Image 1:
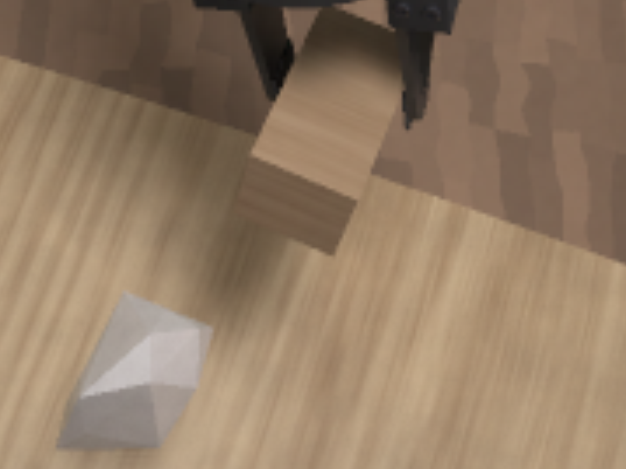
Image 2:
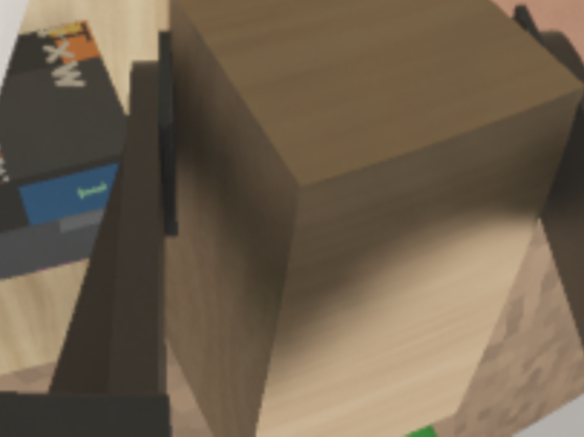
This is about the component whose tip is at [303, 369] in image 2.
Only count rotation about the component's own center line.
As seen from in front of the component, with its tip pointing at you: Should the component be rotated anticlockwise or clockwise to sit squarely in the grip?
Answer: anticlockwise
